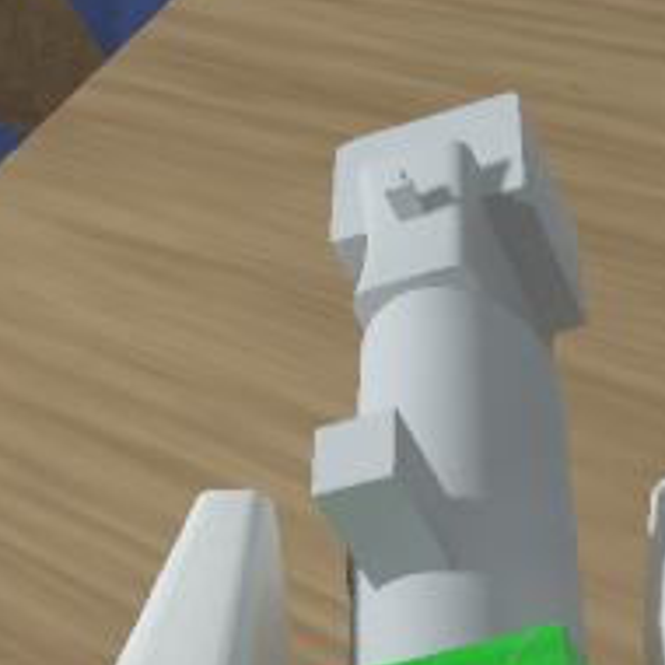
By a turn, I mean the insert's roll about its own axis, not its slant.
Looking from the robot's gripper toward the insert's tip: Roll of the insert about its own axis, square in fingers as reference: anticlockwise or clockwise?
anticlockwise

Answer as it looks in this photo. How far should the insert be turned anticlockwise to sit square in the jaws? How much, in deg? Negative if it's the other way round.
-19

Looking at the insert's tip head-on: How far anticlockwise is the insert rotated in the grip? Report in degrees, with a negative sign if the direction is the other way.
-19

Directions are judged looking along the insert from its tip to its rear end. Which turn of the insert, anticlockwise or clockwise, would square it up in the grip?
anticlockwise
